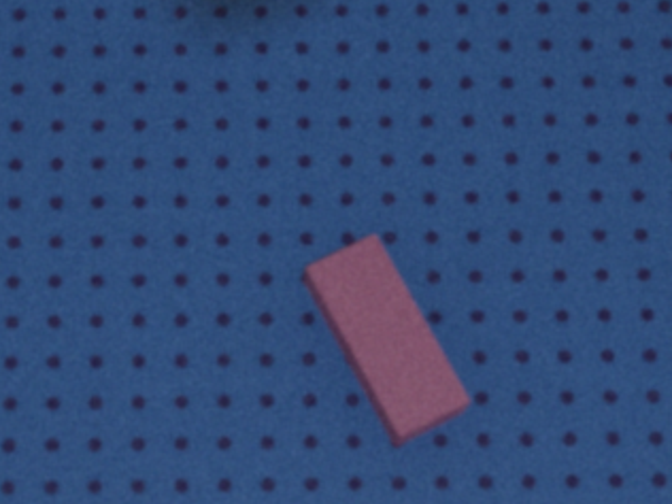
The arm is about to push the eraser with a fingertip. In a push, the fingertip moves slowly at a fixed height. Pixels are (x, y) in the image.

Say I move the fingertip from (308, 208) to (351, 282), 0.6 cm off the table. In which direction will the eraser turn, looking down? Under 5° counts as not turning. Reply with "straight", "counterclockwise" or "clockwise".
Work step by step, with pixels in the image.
In the image, it goes mostly down.
The center of mass is at (385, 340).
The push's line passes through the center of mass.
Pushing down, through the center of mass, slides it with almost no turn.
Answer: straight
